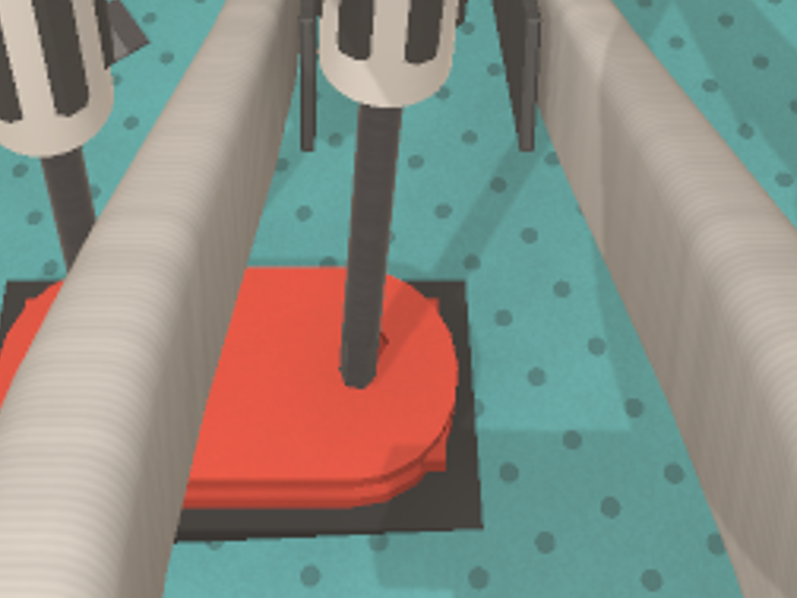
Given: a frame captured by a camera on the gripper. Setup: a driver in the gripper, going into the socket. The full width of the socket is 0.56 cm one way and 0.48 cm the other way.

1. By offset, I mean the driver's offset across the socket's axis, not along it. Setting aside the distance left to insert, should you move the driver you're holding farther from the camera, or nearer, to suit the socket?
Farther
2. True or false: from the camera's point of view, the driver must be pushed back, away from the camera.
True
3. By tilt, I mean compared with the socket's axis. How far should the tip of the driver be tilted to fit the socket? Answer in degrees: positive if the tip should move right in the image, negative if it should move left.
+2°
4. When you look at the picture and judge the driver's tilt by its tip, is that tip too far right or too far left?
The tip is too far left.
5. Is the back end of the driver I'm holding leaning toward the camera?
No.
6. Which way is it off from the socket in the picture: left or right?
Left
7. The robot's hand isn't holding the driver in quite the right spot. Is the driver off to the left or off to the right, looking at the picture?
It's off to the left.
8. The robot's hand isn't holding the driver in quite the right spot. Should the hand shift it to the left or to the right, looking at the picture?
It should shift it to the right.
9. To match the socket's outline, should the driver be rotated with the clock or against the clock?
against
